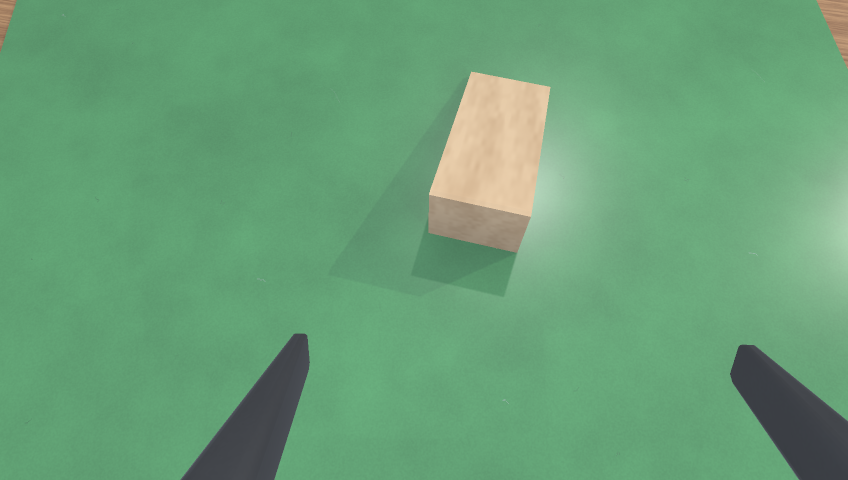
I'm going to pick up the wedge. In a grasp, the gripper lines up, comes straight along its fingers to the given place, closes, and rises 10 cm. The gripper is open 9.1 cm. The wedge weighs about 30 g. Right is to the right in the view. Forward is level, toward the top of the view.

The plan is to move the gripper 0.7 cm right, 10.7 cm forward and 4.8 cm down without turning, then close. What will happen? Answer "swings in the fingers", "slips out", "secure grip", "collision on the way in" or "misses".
misses
